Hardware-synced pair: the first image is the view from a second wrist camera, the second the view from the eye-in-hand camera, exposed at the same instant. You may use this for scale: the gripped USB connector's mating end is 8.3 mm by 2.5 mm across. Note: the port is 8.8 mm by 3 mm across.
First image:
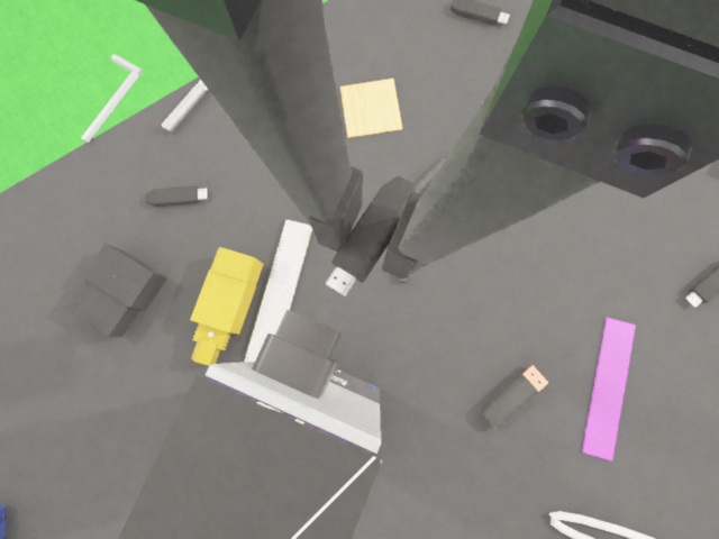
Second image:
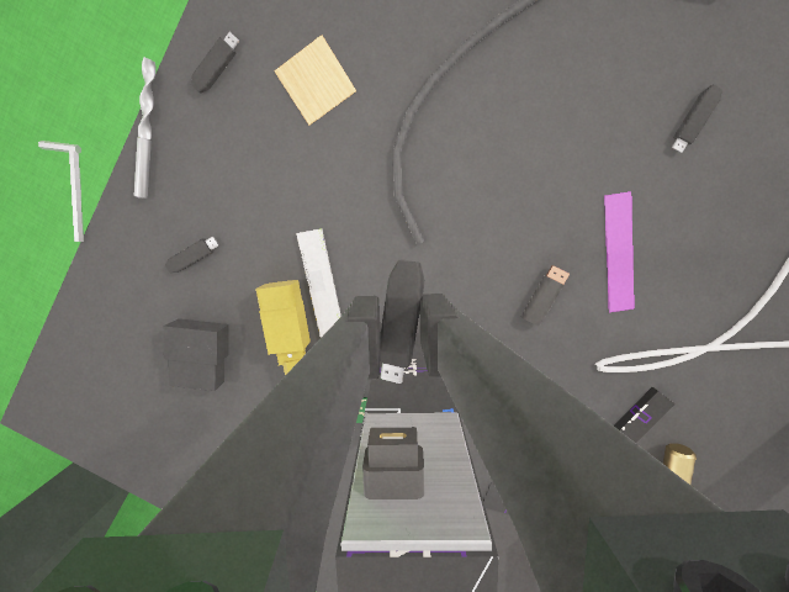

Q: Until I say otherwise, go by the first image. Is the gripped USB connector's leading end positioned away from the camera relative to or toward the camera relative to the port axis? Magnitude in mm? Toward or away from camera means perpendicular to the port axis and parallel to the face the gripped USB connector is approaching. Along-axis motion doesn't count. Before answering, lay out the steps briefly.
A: The first image: leading end at x=335, y=290, port at x=315, y=321
The second image: leading end at x=391, y=380, port at x=392, y=435
Let g be the gap along the axis, d the offset away from the first image's camera, and s the offset to the right in the first image
s ≈ 1.7 mm
In the first image it looks 11.7 mm out along the axis: 1.0 g - 0.01 d = 11.7
In the second image it looks 19.1 mm out along the axis: 0.84 g + 0.53 d + 0.05 s = 19.1
Solving: g = 11.9 mm, d = 17.1 mm
Answer: Away, 17.1 mm
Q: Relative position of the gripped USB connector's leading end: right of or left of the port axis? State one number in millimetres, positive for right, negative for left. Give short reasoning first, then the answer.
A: Leading end at x=335, y=290, port at x=315, y=321
Gap along the axis ≈ 11.9 mm
Pushed straight in, it lands at x=320, y=324
Its miss has a component of 5.6 px right
Scale that way ≈ 3.31 px/mm
Offset = 5.6 / 3.31 = 1.7 mm
Answer: 1.7
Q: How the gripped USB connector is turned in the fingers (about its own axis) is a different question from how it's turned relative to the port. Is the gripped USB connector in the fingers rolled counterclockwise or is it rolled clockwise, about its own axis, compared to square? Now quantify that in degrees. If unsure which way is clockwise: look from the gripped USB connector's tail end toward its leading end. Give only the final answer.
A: Clockwise, 16°
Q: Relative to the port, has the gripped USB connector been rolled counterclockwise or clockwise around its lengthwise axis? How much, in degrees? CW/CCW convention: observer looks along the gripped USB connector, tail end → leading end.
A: Clockwise, 13°
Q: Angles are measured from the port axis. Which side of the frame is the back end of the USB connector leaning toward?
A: Right
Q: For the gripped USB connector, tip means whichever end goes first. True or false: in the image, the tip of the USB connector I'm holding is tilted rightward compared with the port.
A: False
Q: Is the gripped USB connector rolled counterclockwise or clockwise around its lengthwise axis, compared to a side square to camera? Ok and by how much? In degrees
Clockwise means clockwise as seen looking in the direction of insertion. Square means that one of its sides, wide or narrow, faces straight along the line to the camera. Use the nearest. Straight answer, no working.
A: Clockwise, 22°
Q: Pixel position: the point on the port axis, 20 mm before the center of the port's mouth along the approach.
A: x=343, y=257
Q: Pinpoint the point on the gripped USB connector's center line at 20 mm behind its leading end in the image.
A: x=368, y=240
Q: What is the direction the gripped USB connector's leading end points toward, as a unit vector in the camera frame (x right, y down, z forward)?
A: [-0.55, 0.82, -0.15]
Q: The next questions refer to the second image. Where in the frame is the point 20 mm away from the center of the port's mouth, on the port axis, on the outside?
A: x=391, y=379
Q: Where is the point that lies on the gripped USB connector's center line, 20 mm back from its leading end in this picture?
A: x=399, y=328
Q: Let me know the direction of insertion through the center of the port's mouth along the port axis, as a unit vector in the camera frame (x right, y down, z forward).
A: [0.03, 0.98, 0.21]
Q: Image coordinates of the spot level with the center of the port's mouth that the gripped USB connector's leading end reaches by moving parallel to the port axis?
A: x=392, y=409
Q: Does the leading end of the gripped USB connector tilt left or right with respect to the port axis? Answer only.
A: Left
